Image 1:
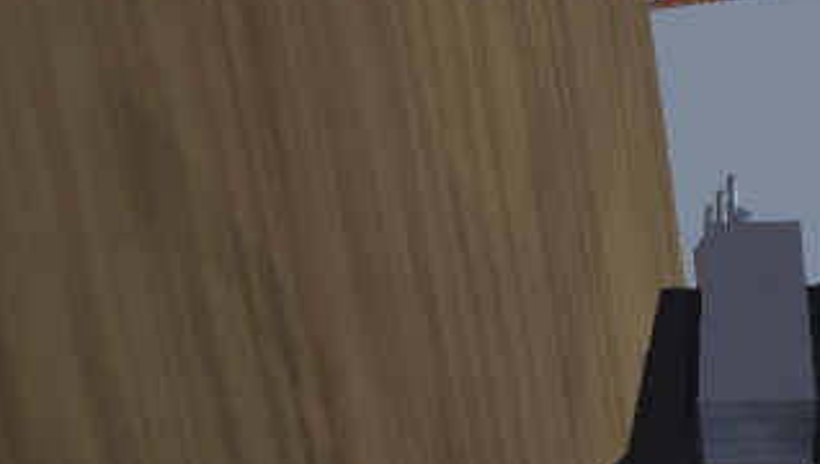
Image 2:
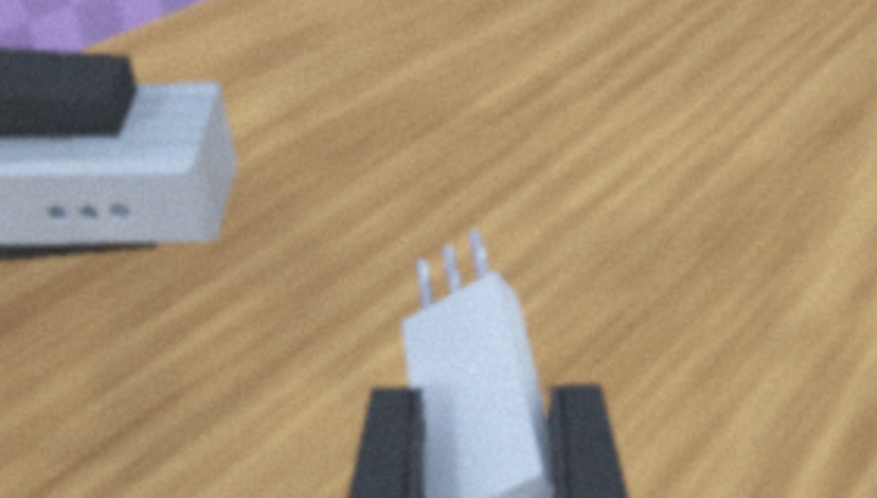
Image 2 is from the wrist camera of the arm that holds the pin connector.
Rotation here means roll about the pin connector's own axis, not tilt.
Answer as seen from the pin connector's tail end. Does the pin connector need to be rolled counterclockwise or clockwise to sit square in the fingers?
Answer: clockwise
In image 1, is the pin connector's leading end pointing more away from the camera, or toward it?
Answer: toward
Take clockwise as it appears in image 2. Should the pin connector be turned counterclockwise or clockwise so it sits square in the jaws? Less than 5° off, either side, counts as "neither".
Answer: clockwise
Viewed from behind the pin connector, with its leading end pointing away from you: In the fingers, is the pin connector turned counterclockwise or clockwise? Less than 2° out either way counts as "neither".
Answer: counterclockwise
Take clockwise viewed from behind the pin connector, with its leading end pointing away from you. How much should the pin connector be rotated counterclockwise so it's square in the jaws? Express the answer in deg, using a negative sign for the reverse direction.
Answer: -29.5
